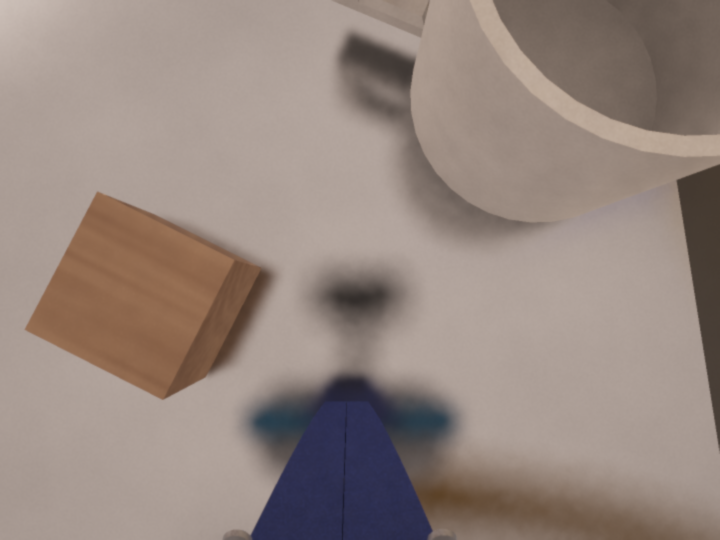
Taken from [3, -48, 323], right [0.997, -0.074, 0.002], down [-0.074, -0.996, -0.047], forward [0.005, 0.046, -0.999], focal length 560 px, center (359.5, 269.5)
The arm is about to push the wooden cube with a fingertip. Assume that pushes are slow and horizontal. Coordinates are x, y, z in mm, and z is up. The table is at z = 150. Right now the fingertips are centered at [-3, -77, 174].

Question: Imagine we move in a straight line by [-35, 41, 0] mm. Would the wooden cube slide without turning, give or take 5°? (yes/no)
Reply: no

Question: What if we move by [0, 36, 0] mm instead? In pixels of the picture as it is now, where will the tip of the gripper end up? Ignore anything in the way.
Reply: [336, 271]
